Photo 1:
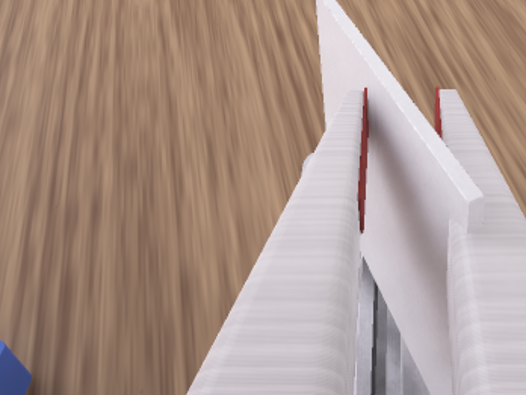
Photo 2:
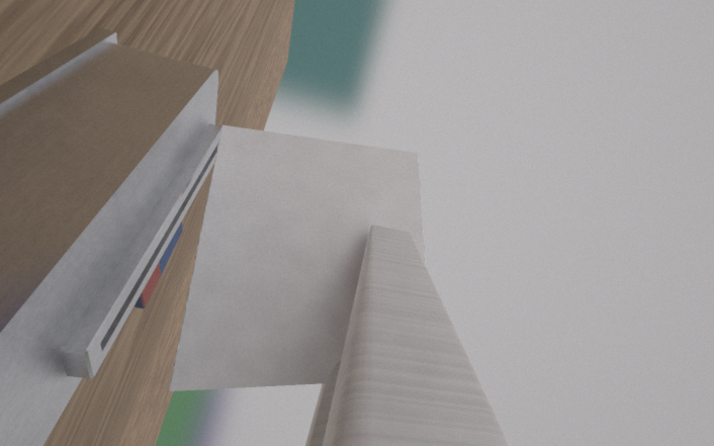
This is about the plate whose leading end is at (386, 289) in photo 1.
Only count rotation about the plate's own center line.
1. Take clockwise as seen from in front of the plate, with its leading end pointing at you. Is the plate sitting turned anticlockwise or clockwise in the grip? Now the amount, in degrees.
clockwise, 26°
